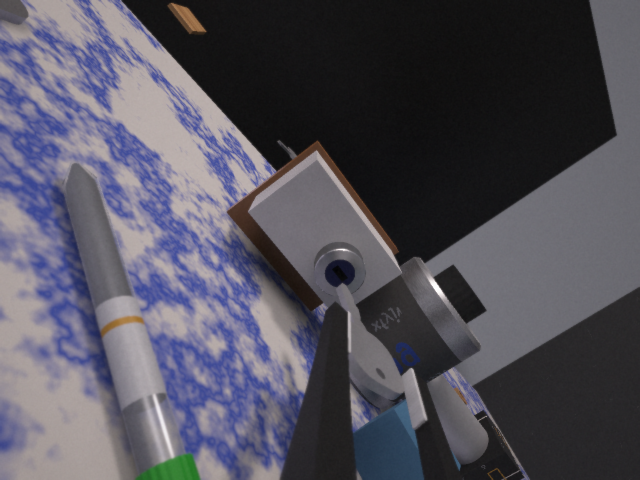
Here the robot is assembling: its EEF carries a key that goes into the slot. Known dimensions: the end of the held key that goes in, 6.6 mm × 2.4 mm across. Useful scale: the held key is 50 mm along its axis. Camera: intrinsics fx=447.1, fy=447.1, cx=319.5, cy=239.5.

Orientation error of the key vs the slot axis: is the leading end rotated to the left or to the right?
Left
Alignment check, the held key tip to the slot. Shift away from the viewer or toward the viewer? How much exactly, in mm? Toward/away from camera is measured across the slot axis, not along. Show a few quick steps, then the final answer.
Leading end at [342, 286], slot at [339, 273]
Gap along the axis ≈ 12.4 mm
Pushed straight in, it lands at [340, 273]
Its miss has a component of 0.1 px toward the viewer
Scale that way ≈ 2.25 px/mm
Offset = 0.1 / 2.25 = 0.0 mm
Answer: 0.0 mm
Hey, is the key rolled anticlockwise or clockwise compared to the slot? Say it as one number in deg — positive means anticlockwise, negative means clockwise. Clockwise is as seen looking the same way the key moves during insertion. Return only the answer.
11
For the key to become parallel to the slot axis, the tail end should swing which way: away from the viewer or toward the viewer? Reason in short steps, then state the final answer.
If it were straight, the key would be seen about 25° from end-on
It's seen about 40° from end-on
Its tail end leans 40 - 25 = 15° away from the viewer, so its leading end points toward the viewer
Answer: Toward
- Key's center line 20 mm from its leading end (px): [355, 321]
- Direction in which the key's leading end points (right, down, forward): [-0.19, -0.52, 0.83]
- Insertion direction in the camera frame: [-0.01, -0.32, 0.95]
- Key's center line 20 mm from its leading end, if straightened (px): [345, 310]
